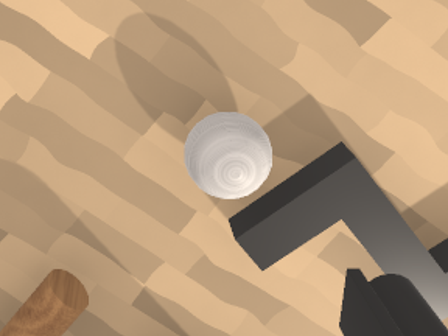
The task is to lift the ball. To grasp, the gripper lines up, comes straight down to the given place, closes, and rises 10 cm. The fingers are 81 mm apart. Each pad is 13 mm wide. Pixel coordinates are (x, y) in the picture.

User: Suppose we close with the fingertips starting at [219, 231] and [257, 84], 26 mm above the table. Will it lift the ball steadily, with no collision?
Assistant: Yes
